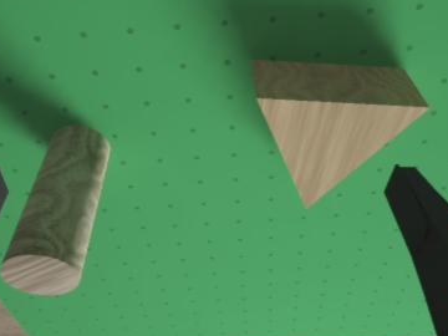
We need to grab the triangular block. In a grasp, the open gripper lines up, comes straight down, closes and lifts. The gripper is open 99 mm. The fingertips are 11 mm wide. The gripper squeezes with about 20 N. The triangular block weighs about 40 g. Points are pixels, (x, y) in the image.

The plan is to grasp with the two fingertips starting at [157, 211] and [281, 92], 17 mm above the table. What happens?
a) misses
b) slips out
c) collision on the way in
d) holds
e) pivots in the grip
c
